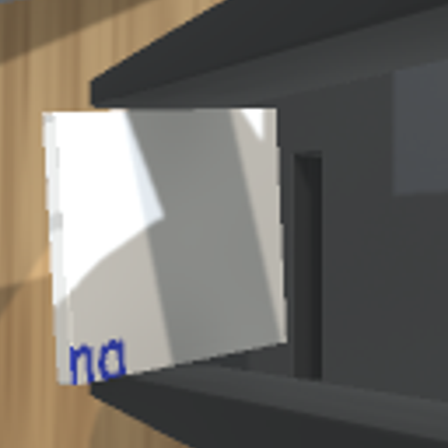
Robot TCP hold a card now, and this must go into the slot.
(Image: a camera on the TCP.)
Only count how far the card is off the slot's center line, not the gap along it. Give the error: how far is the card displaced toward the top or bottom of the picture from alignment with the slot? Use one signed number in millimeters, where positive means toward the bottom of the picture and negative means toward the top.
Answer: -4.5 mm
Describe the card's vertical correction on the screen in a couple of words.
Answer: Move it down
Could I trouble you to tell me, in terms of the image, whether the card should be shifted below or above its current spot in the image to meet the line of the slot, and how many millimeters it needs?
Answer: Below, 4.5 mm
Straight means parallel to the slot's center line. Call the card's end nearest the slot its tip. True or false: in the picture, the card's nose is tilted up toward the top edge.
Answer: True
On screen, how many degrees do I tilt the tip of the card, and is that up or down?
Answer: 5°, down
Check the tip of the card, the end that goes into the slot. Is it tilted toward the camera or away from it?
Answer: Toward the camera
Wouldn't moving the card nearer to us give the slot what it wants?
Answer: No
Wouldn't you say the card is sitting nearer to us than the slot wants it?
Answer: Yes
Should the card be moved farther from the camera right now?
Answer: Yes
